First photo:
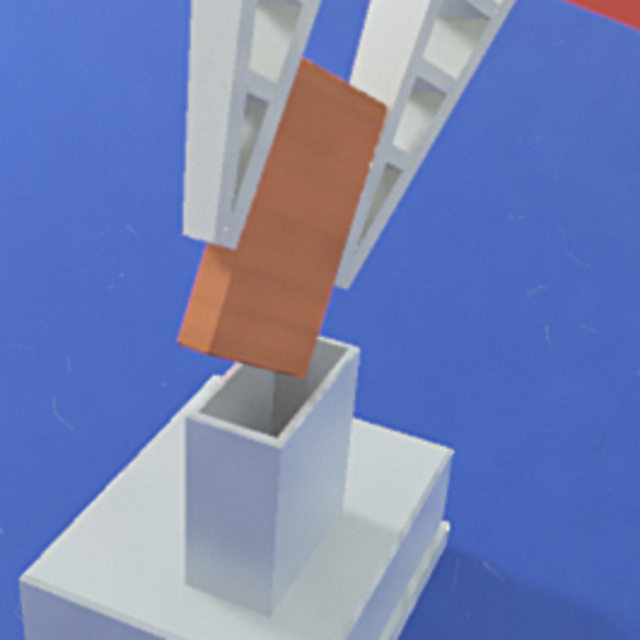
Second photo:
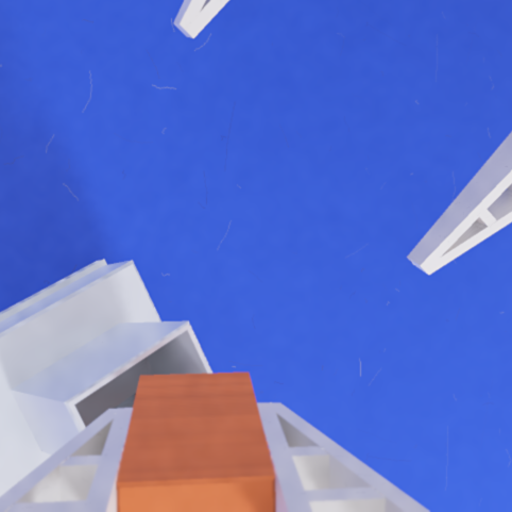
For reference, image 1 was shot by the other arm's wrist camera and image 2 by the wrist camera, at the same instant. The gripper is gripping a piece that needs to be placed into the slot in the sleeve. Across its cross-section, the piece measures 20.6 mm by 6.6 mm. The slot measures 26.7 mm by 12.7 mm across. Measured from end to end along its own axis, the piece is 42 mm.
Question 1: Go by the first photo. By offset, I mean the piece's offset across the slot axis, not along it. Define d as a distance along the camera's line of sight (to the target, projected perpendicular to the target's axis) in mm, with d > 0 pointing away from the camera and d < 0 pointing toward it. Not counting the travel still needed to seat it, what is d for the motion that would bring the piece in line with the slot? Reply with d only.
4.8

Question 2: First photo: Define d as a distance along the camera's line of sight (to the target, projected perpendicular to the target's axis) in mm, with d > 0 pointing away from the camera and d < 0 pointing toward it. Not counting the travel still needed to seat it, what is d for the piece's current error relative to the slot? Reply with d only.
-4.8

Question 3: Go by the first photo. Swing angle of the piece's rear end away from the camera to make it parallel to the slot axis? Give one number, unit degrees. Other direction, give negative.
-31

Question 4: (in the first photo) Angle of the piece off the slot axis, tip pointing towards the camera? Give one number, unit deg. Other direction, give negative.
31

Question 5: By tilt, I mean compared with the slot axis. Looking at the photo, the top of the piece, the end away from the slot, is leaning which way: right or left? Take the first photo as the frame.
right

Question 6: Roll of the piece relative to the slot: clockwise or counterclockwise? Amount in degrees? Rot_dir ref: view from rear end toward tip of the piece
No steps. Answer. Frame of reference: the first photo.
clockwise, 24 degrees

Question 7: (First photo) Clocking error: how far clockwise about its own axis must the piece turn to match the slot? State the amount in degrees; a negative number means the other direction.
-24
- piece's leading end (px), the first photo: [242, 362]
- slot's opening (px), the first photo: [277, 378]
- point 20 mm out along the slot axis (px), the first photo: [283, 261]
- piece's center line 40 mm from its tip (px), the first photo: [324, 94]
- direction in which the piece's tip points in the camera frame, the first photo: [-0.29, 0.96, 0.03]
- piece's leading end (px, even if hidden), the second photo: [195, 389]
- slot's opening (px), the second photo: [148, 394]
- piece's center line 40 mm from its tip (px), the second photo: [196, 496]
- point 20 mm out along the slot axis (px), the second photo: [202, 402]
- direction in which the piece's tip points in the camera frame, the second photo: [-0.07, -0.06, 1.00]
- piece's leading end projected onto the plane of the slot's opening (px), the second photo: [180, 387]
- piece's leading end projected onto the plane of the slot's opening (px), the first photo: [241, 395]

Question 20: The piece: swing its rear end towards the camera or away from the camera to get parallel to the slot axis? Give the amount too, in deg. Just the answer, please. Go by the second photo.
away, 28 degrees

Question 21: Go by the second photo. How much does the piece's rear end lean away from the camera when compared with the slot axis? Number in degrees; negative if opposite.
-28

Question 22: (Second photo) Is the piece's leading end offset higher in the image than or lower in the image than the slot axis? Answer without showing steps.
higher

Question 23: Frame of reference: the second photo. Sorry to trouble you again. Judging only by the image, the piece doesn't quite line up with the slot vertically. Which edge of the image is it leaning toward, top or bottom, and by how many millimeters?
Top, 2.0 mm
